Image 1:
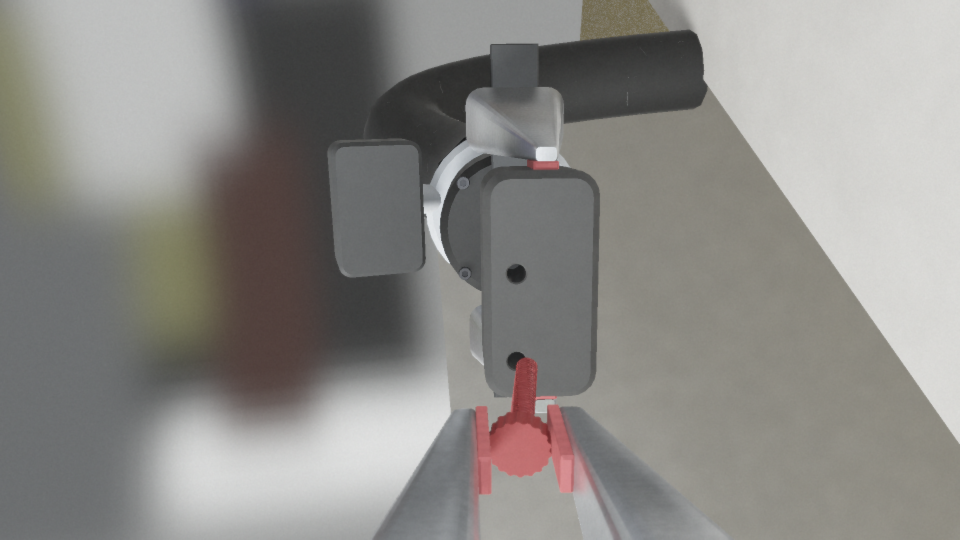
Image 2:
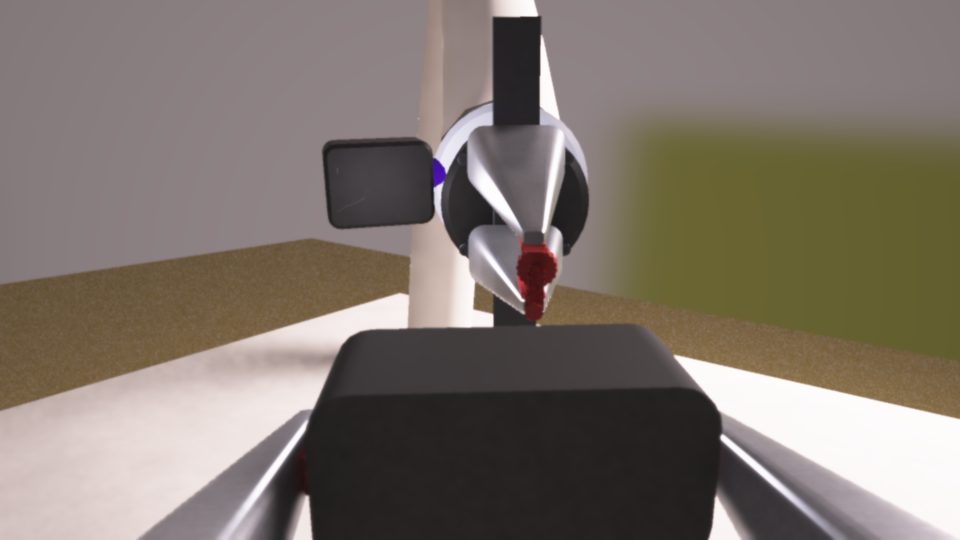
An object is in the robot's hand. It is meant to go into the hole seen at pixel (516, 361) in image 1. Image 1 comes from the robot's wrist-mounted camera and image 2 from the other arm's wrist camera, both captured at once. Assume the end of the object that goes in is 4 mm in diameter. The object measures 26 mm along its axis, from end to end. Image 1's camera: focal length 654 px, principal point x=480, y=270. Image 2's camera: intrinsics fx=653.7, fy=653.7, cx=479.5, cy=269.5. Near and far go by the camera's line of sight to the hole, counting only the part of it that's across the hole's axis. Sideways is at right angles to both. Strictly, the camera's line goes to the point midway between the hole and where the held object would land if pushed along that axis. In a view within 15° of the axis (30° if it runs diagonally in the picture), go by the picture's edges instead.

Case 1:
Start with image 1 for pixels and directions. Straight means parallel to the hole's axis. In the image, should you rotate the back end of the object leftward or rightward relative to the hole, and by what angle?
Rightward, 10°
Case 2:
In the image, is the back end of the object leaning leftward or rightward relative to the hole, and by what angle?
Leftward, 10°
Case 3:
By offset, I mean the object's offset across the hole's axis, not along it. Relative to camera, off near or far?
Near
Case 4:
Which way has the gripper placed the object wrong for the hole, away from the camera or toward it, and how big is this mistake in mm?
Toward the camera, 7.8 mm.
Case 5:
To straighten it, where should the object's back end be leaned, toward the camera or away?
It should be leaned toward the camera.
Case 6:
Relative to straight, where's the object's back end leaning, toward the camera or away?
It's leaning away from the camera.
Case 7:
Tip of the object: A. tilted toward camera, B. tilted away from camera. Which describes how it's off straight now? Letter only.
A
